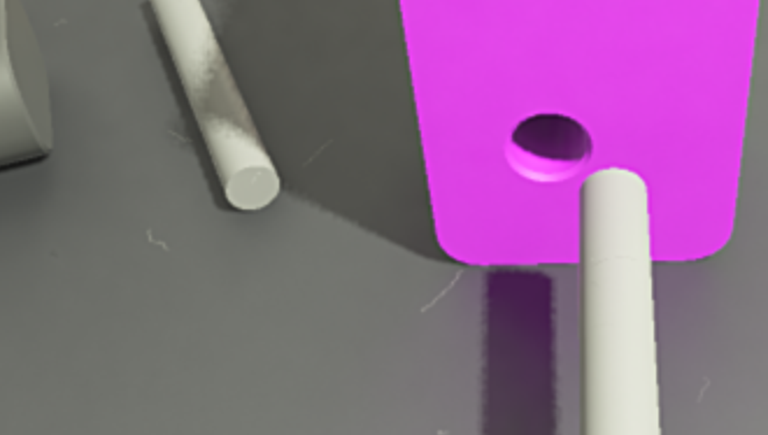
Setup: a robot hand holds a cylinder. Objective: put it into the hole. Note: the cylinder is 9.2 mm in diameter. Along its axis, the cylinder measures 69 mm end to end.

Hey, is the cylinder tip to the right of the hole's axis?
yes
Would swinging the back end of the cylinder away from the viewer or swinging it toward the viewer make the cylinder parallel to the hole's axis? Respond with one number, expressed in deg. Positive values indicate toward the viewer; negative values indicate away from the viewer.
+3
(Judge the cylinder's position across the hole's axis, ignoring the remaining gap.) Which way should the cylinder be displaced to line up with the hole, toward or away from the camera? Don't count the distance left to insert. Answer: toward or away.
away
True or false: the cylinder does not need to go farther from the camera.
False
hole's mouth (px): (548,148)
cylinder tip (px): (612,193)
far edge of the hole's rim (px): (549,177)
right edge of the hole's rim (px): (587,147)
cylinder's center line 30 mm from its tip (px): (617,373)
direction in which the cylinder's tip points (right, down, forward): [0.04, -0.80, 0.60]
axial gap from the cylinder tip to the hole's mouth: 12.2 mm
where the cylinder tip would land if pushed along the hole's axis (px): (610,135)
